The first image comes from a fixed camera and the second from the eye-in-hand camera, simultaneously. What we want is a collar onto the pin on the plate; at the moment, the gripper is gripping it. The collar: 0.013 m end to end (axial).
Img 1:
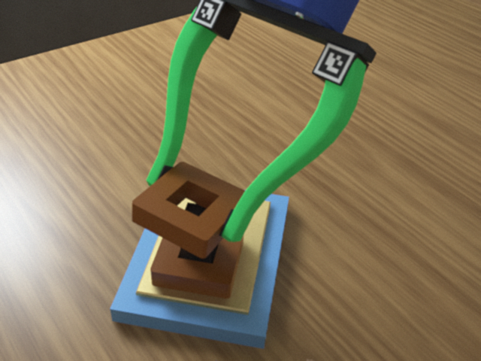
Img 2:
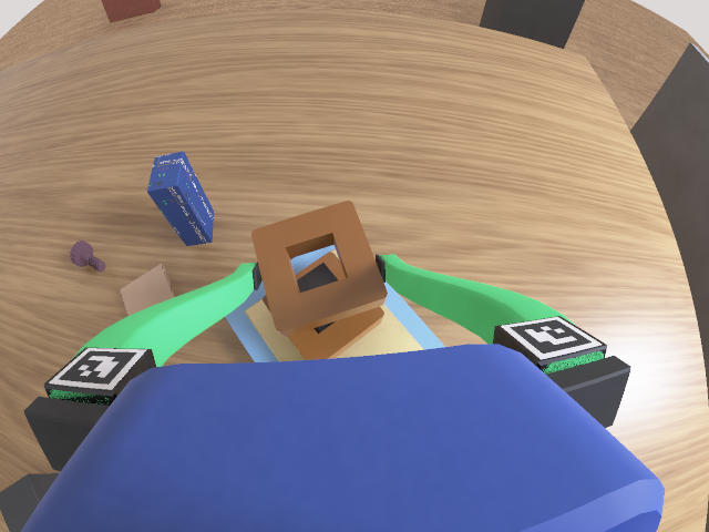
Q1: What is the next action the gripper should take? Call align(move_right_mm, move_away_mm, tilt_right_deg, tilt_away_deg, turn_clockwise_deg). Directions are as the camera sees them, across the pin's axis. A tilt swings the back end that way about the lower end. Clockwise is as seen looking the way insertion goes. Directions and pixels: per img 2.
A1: align(-0.9, -5.8, 3, 5, -20)
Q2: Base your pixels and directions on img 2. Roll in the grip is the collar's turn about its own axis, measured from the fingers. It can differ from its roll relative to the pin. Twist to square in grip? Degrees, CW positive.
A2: +14°
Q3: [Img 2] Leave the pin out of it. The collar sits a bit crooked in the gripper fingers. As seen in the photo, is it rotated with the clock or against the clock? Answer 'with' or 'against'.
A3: against
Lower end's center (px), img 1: (190, 215)
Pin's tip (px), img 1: (199, 215)
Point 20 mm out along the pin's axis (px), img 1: (198, 188)
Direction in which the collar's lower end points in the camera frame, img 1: [-0.14, 0.78, 0.62]
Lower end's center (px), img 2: (318, 272)
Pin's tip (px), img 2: (319, 287)
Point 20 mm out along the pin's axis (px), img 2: (316, 268)
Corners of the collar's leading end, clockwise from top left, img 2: (257, 242), (351, 213), (386, 304), (283, 338)
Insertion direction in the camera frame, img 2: [-0.03, 0.44, 0.90]
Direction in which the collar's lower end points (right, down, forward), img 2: [0.00, 0.35, 0.94]
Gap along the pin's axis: 3.4 mm
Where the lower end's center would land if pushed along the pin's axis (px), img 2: (319, 275)
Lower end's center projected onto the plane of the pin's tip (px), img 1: (191, 220)
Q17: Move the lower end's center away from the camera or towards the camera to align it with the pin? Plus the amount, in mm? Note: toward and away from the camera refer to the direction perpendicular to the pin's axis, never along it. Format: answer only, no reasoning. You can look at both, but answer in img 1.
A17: Away, 3.7 mm
